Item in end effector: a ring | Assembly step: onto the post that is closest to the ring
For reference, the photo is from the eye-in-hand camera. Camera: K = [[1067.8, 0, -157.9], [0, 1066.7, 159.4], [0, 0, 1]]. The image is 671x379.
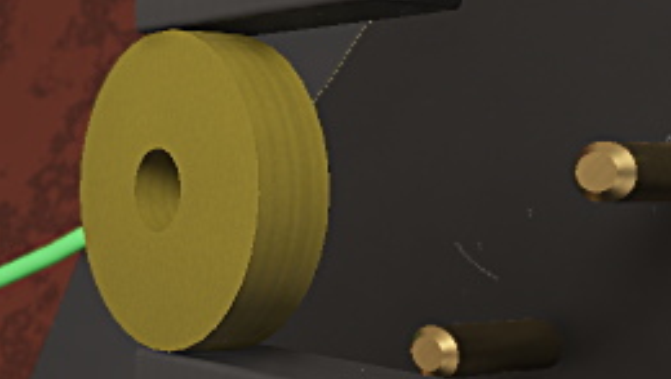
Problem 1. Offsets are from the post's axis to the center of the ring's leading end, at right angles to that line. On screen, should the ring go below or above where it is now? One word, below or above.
above

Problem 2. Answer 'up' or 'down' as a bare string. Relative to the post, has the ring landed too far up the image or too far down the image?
down

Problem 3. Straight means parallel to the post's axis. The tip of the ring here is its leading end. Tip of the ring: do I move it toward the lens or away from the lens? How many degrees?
Away from the lens, 8°

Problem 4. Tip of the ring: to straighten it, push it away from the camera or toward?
Away

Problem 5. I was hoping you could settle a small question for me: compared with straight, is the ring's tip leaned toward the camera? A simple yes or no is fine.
Yes
